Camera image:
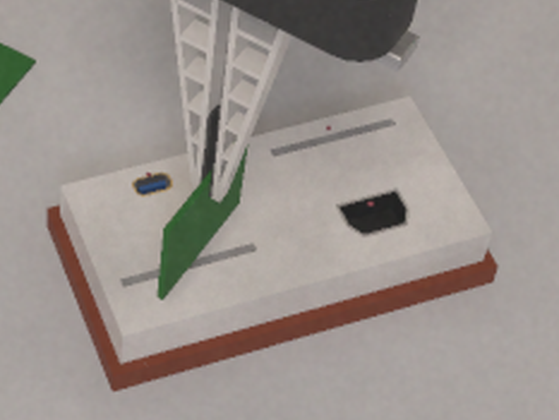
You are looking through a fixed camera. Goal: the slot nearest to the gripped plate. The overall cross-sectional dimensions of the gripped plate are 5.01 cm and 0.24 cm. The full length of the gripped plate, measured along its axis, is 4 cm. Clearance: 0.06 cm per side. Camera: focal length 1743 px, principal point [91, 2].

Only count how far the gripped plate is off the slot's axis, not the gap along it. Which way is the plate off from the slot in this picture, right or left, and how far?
Right, 2.8 mm
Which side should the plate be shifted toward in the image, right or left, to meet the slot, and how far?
Left, 2.8 mm
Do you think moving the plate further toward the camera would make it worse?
Yes
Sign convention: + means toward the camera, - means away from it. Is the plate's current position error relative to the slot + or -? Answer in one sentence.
The error is +.
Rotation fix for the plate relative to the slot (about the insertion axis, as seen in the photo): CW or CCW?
CW
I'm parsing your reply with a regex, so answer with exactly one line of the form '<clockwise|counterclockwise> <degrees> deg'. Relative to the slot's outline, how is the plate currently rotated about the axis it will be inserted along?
counterclockwise 37 deg
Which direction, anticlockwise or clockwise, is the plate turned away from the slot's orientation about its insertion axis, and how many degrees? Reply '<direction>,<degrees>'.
anticlockwise,37
